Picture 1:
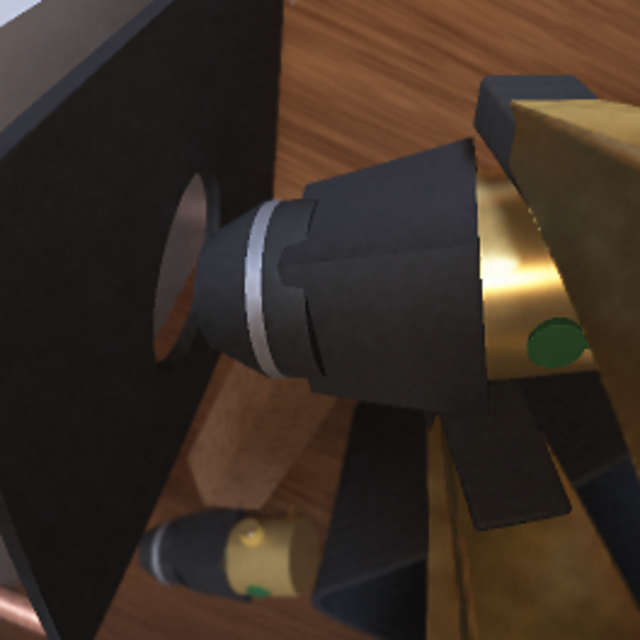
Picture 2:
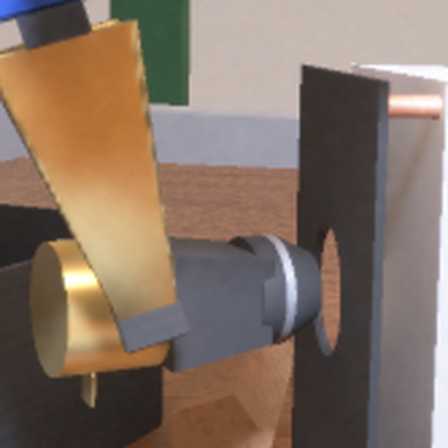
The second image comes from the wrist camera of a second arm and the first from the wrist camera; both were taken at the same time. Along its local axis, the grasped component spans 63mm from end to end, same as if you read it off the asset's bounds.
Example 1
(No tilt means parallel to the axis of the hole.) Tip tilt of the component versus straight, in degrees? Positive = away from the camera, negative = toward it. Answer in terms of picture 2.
+16°
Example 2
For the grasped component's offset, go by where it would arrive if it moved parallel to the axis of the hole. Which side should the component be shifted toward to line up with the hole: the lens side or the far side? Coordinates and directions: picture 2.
the lens side
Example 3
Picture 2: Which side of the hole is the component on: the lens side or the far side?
the far side
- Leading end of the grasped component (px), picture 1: [218, 291]
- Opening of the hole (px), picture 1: [190, 270]
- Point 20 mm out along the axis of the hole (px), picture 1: [319, 294]
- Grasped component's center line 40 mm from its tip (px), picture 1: [483, 275]
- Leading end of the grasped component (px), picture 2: [305, 286]
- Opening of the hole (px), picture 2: [325, 289]
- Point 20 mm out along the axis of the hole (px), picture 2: [244, 291]
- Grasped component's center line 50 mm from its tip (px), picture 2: [107, 304]
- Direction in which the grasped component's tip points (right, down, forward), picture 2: [0.83, -0.03, 0.56]
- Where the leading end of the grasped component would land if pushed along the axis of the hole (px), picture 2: [323, 286]
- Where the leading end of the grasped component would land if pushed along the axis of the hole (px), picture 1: [190, 285]
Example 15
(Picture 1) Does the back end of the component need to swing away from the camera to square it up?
Yes
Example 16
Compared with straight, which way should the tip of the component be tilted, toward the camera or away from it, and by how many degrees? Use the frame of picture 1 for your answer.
Toward the camera, 11°
